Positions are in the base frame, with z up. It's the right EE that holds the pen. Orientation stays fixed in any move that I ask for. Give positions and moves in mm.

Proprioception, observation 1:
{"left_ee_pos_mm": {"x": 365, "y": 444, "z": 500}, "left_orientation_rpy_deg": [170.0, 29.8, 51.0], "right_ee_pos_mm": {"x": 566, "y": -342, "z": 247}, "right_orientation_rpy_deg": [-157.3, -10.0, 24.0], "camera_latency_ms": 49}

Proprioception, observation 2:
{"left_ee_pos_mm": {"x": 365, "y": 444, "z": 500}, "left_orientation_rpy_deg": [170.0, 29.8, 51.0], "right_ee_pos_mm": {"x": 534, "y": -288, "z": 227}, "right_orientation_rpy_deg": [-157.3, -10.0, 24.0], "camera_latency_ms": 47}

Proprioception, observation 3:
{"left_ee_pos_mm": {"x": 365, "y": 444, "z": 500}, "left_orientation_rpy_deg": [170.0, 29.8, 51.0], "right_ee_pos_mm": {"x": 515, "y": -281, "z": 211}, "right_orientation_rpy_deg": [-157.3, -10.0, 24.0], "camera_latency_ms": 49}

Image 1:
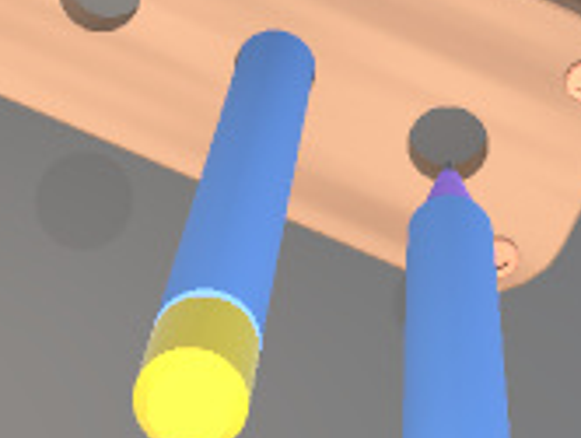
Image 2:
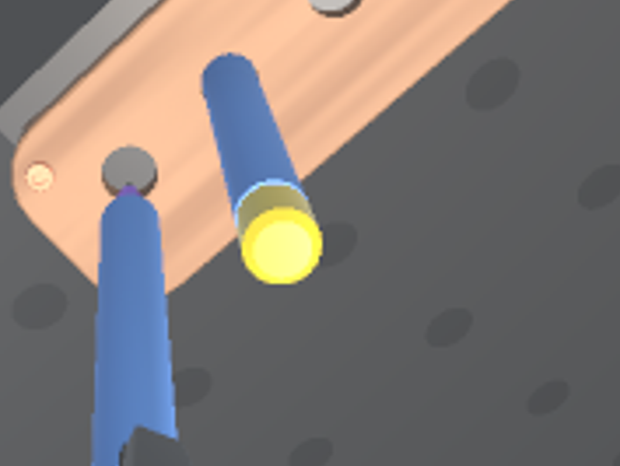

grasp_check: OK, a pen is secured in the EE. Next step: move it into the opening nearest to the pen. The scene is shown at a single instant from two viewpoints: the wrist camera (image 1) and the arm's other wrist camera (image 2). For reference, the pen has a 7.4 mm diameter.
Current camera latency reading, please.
49 ms
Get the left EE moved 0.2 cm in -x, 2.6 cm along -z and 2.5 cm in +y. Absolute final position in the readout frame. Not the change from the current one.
{"x": 363, "y": 469, "z": 474}
